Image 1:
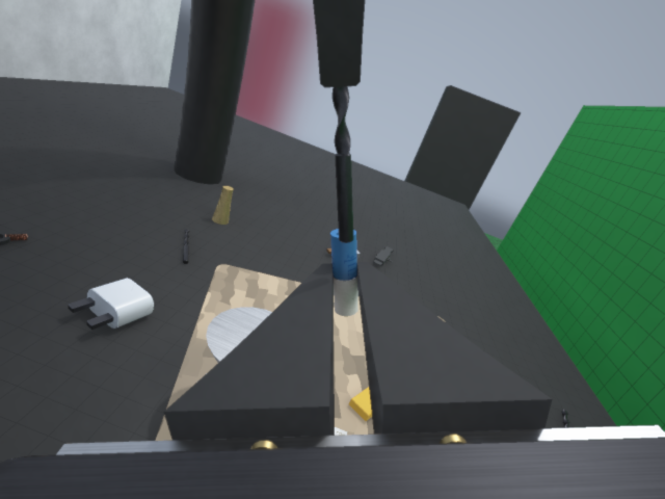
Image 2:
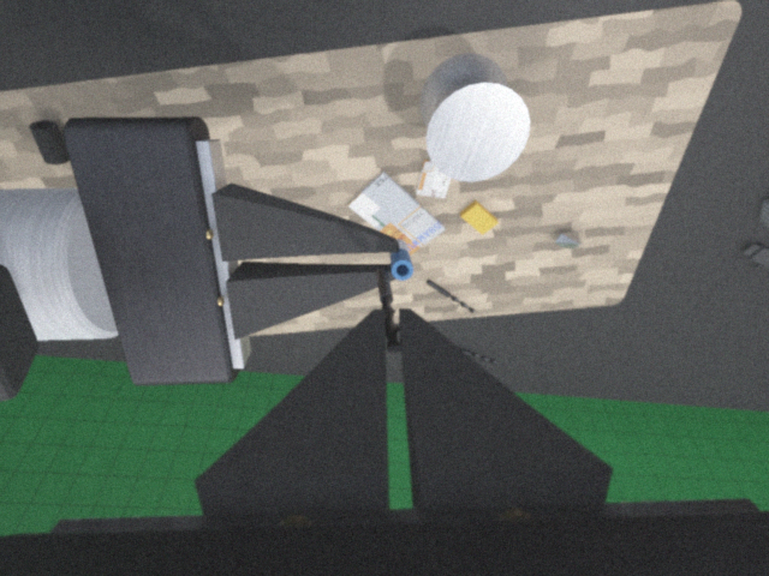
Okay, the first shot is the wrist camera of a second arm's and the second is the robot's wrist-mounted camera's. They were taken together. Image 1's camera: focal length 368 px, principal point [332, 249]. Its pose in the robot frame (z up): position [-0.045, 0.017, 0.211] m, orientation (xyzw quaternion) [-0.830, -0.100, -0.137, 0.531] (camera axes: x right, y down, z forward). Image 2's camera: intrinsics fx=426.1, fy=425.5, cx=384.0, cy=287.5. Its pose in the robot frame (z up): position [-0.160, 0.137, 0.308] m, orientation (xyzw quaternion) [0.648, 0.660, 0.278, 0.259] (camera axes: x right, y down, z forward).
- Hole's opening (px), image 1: [343, 232]
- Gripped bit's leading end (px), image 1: [346, 240]
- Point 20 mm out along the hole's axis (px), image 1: [341, 182]
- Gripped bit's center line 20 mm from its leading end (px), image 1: [344, 187]
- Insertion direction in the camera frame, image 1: [0.05, 0.91, 0.41]
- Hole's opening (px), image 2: [402, 270]
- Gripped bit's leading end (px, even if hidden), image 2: [381, 272]
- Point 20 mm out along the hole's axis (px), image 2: [405, 286]
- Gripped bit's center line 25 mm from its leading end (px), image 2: [385, 293]
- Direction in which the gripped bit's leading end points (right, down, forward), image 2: [-0.07, -0.38, 0.92]
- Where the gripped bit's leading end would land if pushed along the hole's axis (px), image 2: [381, 272]
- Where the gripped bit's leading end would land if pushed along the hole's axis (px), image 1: [346, 242]
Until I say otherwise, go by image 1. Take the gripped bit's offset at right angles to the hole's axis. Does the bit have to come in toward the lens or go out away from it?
out
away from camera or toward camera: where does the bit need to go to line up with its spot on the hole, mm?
away from camera, 9.7 mm
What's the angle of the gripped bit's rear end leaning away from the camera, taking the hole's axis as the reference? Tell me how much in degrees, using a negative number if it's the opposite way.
2
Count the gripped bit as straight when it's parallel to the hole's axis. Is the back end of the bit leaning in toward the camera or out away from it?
away
